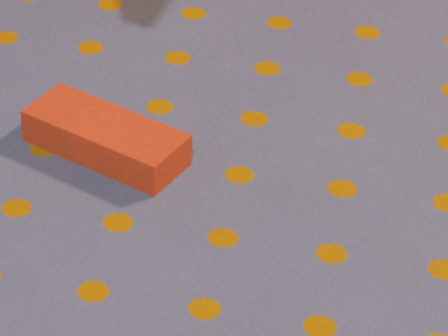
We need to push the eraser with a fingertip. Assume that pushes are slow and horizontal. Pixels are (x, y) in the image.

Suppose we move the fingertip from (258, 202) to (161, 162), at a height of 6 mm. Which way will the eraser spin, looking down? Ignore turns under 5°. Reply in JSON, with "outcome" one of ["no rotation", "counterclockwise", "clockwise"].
{"outcome": "no rotation"}

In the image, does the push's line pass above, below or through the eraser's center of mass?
Through it

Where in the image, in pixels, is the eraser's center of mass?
(105, 137)

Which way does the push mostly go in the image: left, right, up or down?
left
